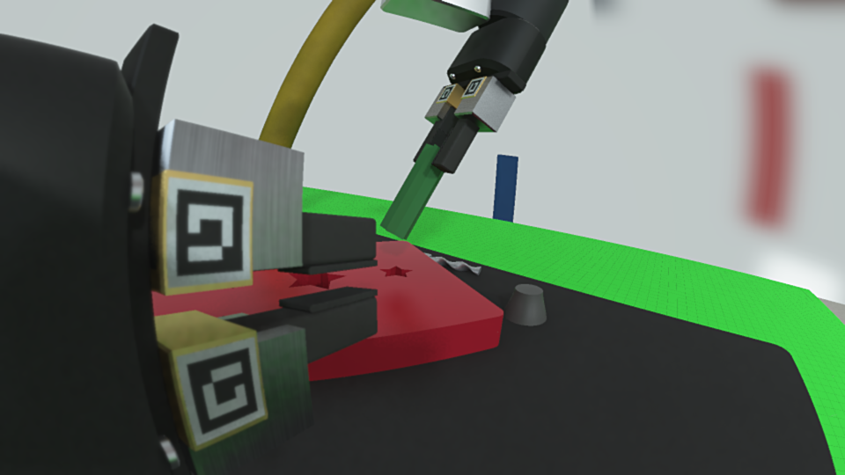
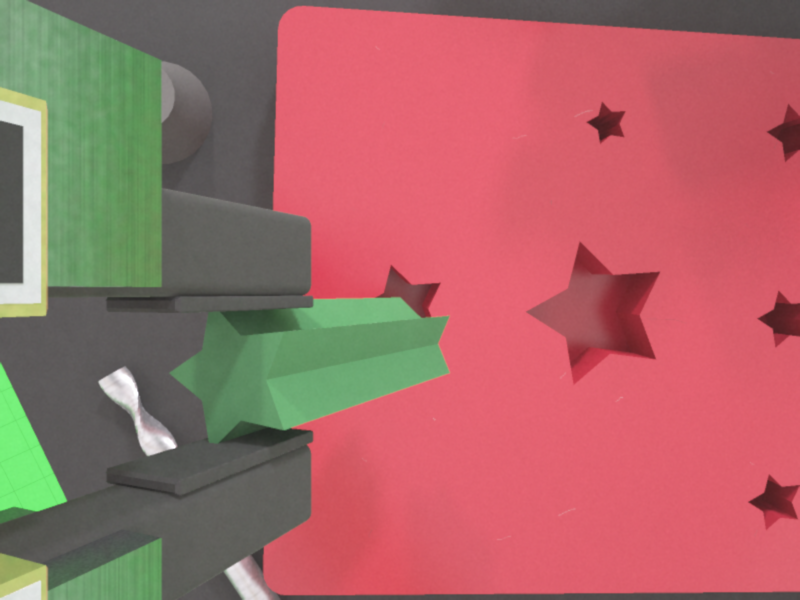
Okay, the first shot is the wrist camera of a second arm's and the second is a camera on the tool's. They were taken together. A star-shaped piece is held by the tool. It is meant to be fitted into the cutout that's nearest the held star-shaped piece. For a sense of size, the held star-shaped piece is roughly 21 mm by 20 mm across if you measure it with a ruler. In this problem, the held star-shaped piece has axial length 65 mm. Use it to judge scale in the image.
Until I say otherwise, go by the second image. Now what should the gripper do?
Tilt the star-shaped piece's rear end 29 deg to the right, pivoting on its tip. Roll it 2 deg clockwise, as seen from its rear end. Shift the star-shaped piece 6.6 mm toward the top of the picture. Then guide it straight in.
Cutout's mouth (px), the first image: (396, 271)
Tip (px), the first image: (393, 233)
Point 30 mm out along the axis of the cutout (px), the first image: (397, 228)
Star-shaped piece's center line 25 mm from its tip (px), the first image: (411, 201)
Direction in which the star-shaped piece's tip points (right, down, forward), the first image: [-0.49, 0.87, 0.04]
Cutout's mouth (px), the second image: (403, 308)
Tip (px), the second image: (413, 342)
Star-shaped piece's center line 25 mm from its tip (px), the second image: (363, 352)
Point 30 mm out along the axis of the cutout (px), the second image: (415, 316)
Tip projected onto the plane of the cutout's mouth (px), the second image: (404, 332)
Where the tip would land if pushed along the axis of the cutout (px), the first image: (392, 268)
